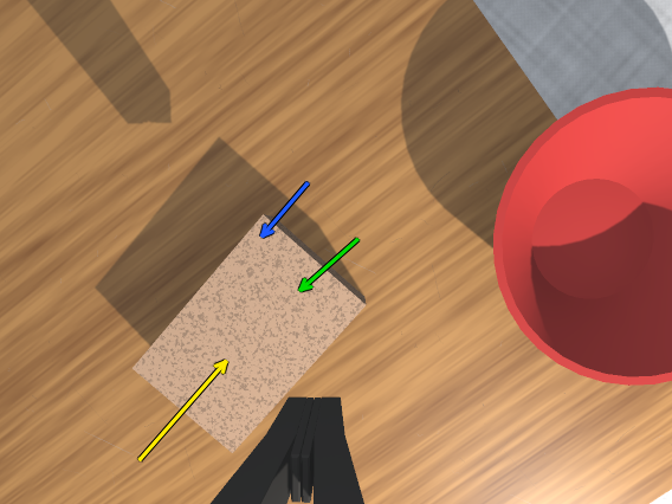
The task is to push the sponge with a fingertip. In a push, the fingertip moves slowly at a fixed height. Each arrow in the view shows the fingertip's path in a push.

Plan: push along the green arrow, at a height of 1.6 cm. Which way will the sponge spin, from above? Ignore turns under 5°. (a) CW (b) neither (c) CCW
b
